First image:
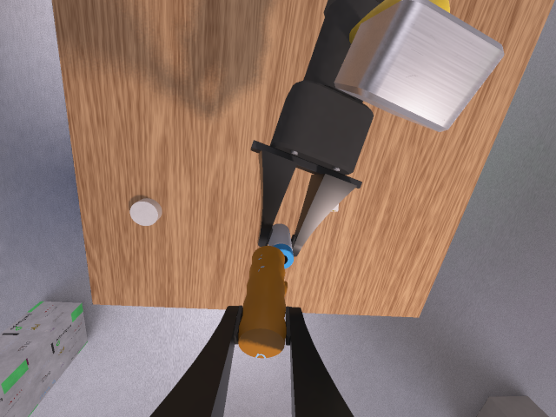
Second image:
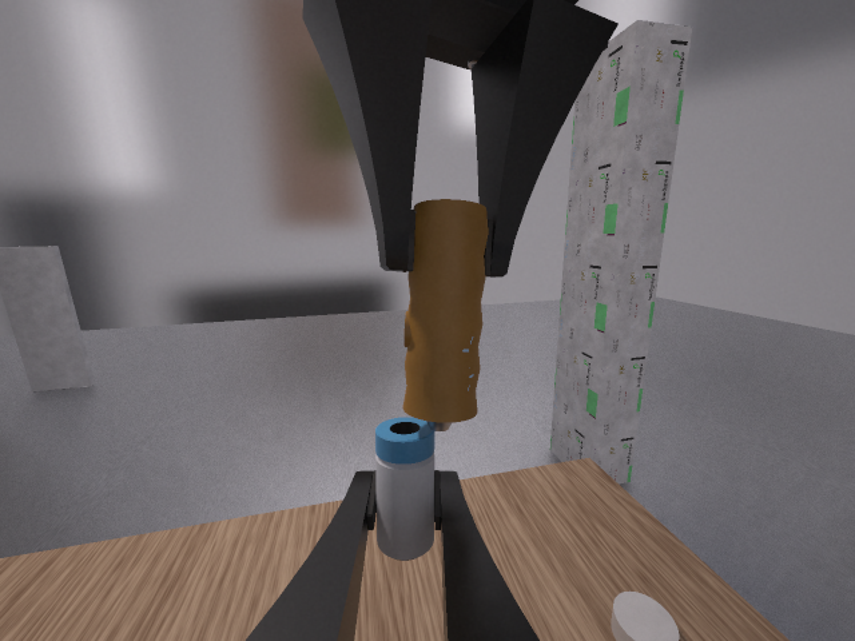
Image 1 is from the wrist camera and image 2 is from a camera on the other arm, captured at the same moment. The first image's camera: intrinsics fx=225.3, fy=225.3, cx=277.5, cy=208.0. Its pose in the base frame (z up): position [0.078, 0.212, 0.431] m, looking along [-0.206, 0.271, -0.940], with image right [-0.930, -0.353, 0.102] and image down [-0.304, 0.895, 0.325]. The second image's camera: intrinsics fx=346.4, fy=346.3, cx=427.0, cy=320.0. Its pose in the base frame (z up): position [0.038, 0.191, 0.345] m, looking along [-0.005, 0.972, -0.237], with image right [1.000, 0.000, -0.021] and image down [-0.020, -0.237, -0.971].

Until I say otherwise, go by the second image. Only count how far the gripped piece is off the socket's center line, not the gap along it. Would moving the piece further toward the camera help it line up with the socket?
No

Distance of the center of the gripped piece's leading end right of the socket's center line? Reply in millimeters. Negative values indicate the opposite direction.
10.9

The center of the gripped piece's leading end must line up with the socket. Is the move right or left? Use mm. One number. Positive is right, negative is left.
-10.9

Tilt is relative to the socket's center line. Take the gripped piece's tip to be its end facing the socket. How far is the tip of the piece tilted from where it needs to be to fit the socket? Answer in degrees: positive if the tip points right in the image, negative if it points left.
-3°

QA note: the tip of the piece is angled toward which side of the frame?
Left

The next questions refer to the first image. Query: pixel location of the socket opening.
[281, 259]

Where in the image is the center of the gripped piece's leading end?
[268, 253]

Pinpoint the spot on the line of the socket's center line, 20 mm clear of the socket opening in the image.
[282, 278]

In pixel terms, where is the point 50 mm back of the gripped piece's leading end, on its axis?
[264, 312]

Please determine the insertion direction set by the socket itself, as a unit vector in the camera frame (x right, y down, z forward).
[-0.03, -0.44, 0.90]

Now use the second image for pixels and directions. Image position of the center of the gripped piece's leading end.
[439, 427]

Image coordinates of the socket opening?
[405, 427]

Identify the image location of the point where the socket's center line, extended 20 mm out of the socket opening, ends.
[404, 367]

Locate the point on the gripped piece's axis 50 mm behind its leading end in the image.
[447, 267]

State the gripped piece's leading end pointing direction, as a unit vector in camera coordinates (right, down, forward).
[-0.05, 1.00, 0.09]

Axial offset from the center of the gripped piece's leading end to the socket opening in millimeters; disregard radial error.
1.3 mm

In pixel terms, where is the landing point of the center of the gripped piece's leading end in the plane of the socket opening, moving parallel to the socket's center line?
[439, 431]

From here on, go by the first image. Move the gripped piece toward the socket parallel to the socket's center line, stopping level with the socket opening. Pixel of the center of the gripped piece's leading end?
[268, 252]

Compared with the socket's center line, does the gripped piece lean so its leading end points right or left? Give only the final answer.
Right
